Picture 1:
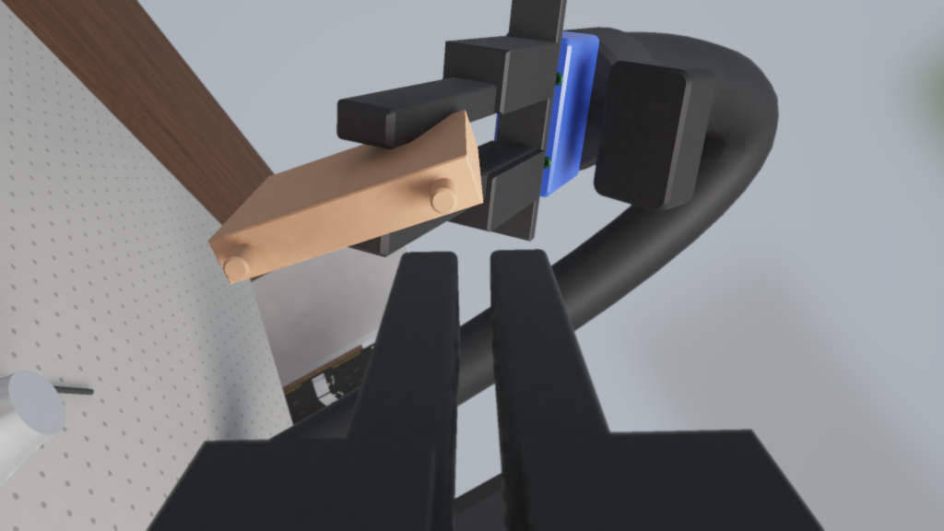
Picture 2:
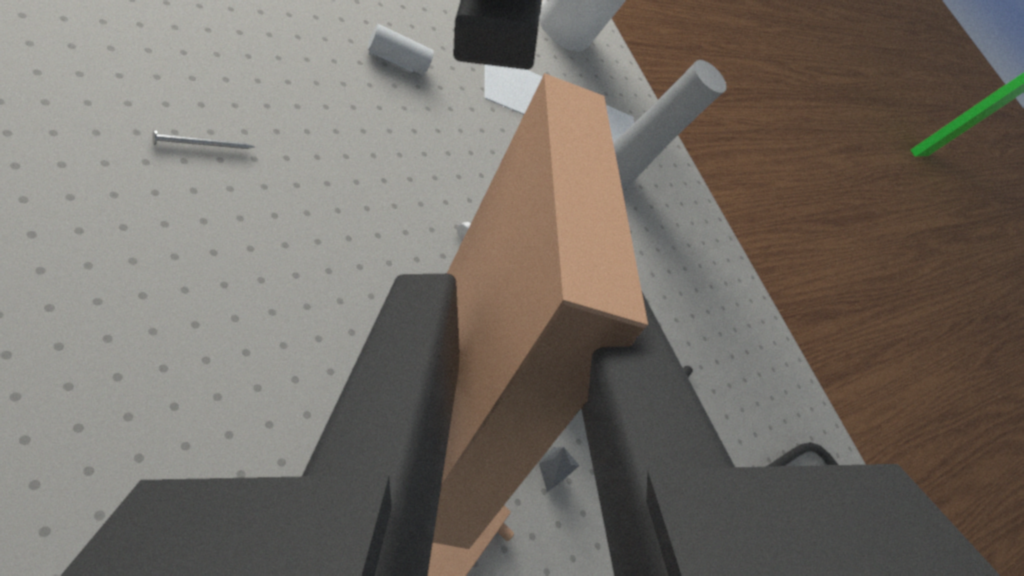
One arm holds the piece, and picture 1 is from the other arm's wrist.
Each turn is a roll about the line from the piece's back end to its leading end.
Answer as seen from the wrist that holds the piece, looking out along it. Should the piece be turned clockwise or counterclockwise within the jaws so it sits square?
Counterclockwise
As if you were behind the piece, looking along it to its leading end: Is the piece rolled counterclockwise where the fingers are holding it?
No
